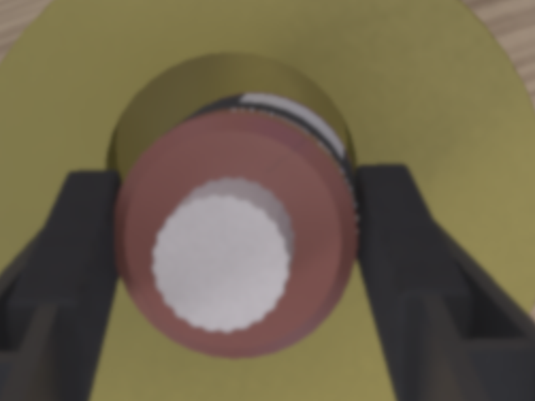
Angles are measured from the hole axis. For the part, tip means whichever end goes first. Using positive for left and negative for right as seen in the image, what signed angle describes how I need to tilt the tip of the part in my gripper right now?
6°
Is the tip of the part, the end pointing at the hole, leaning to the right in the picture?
Yes
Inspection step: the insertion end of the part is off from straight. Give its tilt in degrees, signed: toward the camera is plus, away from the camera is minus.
-8°
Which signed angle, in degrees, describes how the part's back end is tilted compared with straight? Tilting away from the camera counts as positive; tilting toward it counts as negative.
-8°
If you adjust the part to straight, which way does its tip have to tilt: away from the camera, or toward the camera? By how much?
Toward the camera, 8 degrees
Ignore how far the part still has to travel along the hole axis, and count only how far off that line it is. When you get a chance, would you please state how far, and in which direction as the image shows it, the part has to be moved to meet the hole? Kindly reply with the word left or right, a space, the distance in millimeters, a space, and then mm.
left 4 mm
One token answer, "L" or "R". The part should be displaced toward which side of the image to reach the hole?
L
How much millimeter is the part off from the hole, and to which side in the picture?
4 mm to the right
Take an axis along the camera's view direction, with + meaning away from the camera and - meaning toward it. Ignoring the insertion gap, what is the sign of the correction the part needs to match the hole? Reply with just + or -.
-
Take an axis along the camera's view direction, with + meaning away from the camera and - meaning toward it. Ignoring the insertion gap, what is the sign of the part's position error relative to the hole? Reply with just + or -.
+
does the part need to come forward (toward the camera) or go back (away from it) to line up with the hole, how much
forward, 1 mm
